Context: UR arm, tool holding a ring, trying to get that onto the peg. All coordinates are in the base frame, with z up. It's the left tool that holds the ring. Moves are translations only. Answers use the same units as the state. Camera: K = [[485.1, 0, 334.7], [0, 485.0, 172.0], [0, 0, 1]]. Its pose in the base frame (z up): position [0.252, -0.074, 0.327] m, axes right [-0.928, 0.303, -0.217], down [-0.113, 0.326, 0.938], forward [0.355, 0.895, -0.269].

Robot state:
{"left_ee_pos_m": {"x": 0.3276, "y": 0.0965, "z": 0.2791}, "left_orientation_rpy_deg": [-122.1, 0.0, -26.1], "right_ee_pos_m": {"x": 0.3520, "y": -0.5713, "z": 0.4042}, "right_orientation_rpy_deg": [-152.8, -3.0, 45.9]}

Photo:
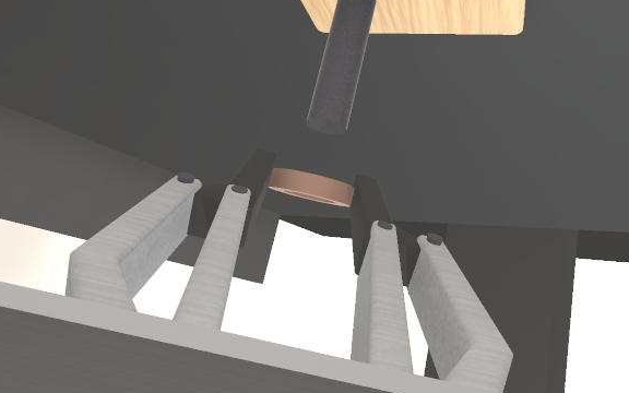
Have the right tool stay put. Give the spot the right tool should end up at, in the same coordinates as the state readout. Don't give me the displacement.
{"x": 0.3520, "y": -0.5713, "z": 0.4042}

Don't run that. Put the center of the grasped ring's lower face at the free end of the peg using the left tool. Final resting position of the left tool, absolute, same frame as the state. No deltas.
{"x": 0.3261, "y": 0.0931, "z": 0.2586}
